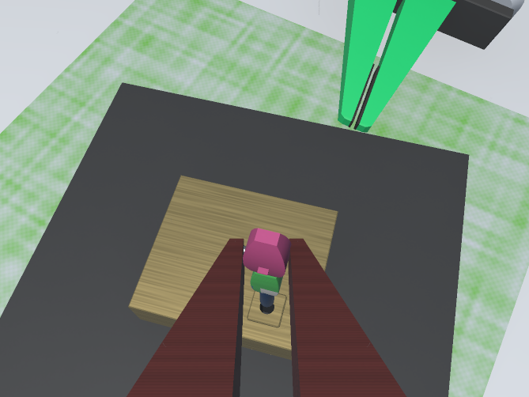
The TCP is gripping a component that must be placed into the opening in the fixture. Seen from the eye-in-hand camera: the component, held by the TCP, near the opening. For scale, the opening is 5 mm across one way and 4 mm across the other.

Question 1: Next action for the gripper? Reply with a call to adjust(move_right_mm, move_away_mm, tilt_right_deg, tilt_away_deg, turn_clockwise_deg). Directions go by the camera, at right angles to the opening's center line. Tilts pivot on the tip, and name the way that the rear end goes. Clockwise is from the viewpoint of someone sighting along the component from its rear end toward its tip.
adjust(0.0, -0.1, 0, 0, 0)
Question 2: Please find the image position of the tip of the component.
[267, 300]
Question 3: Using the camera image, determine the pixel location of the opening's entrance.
[267, 306]
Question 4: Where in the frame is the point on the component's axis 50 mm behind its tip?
[267, 237]
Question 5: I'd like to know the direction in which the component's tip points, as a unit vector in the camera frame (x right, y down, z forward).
[0.00, 0.45, 0.89]
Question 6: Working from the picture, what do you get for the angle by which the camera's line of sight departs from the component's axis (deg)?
16°
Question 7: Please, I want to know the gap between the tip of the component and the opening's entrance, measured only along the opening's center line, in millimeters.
7.6 mm
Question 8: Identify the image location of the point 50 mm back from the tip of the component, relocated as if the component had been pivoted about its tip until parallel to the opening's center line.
[266, 238]
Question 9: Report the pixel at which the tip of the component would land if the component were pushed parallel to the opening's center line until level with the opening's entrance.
[267, 306]
